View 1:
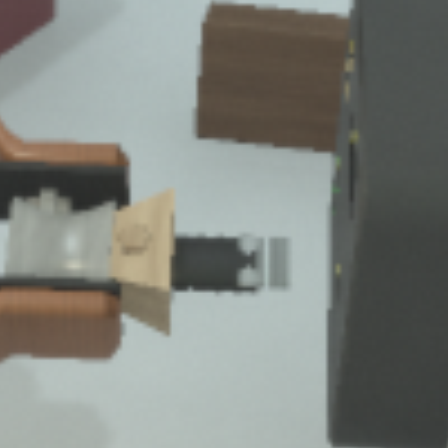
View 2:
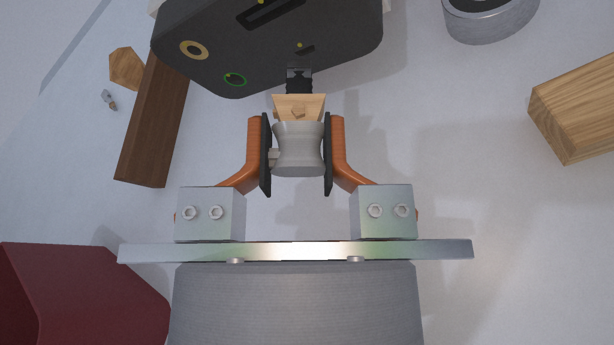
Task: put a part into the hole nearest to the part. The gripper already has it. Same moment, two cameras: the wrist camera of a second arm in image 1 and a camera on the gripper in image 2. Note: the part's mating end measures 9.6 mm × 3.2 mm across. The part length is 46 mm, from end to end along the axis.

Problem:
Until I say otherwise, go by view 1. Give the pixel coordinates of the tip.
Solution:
x=289, y=266

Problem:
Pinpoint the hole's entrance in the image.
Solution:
x=336, y=293

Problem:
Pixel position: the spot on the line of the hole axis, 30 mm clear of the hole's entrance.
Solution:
x=159, y=276

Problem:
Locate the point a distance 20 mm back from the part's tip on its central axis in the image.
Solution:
x=169, y=262

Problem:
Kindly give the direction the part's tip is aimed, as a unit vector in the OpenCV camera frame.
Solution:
[1.00, 0.03, -0.05]

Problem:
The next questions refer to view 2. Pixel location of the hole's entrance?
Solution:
x=305, y=51

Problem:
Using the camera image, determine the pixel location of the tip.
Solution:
x=299, y=62

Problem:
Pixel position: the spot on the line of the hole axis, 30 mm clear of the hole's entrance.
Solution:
x=301, y=114

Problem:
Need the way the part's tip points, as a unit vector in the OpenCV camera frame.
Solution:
[-0.01, -0.96, 0.28]

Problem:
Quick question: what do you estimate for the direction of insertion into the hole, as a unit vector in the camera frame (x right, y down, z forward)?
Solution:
[0.05, -0.96, 0.28]

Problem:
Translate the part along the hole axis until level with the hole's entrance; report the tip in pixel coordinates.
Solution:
x=300, y=44

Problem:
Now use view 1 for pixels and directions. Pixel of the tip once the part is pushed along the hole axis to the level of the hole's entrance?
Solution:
x=339, y=270

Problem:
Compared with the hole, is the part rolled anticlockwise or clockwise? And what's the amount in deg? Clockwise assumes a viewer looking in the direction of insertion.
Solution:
32° clockwise

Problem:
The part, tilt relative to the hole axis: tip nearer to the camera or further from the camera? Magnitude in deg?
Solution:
1° further

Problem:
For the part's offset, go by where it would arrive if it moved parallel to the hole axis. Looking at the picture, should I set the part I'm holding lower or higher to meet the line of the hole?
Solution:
lower

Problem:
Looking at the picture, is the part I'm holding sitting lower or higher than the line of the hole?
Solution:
higher

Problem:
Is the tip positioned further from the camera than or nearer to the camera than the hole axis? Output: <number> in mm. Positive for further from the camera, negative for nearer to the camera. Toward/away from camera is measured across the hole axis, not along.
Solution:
-2.0

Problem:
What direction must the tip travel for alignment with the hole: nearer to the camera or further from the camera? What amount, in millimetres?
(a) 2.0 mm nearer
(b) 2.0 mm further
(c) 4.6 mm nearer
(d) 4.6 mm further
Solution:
b

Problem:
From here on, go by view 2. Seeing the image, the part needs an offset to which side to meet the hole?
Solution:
The right

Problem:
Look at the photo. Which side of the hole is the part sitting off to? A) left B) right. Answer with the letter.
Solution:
A
